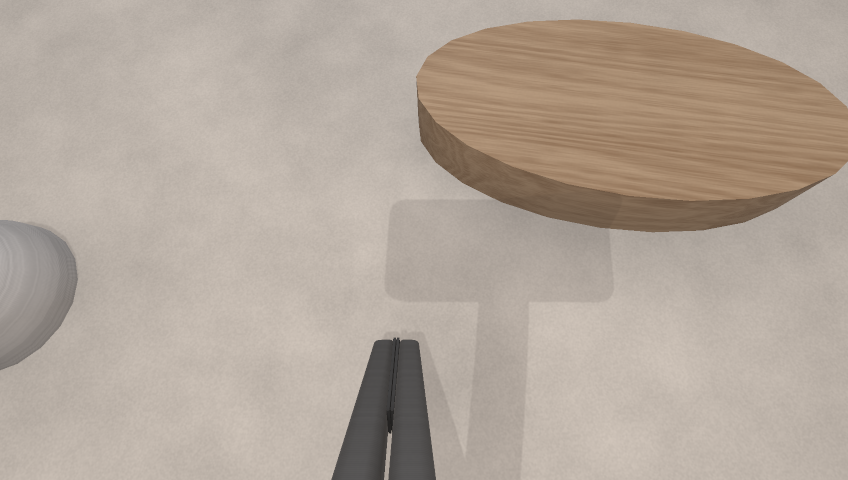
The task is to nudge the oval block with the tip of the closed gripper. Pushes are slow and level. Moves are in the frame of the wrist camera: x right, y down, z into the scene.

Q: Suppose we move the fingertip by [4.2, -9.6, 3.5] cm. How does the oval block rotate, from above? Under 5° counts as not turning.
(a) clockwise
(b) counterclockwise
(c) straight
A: a
